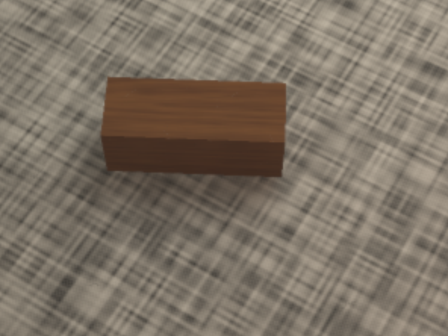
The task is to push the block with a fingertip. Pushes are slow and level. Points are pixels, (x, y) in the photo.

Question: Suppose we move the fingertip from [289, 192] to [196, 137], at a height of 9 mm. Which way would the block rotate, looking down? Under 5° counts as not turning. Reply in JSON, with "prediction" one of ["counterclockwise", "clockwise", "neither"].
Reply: {"prediction": "counterclockwise"}
